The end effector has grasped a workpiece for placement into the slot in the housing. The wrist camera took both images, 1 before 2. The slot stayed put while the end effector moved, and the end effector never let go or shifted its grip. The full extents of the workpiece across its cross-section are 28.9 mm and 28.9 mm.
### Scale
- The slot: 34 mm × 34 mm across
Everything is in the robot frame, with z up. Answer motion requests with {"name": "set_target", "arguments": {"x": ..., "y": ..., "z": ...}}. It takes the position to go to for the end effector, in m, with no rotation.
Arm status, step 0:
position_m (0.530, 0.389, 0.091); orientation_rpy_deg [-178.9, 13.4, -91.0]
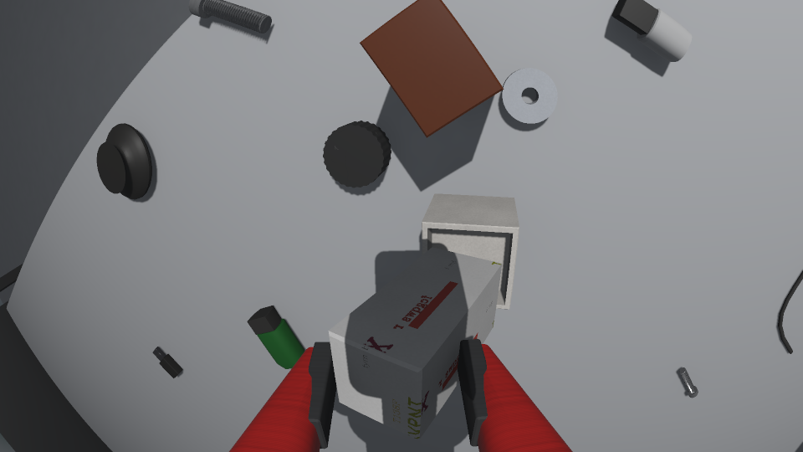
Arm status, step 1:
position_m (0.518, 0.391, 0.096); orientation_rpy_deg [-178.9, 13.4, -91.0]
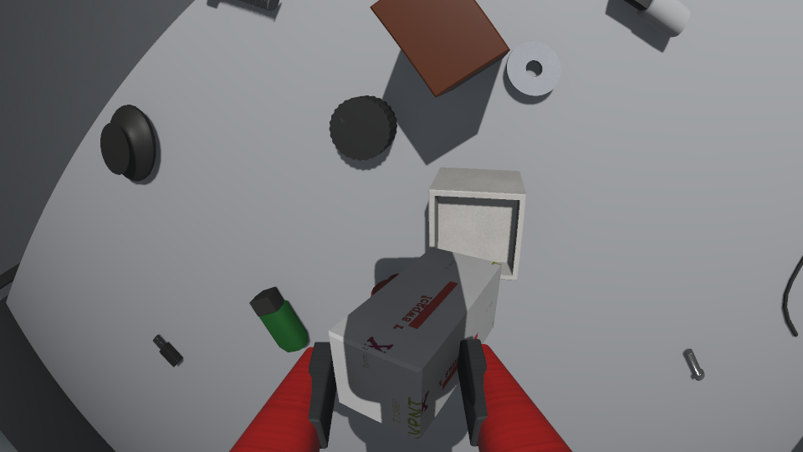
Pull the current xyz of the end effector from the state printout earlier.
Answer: (0.518, 0.391, 0.096)
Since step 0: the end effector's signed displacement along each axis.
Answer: (-0.012, 0.002, 0.005)
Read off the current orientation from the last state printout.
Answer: [-178.9, 13.4, -91.0]
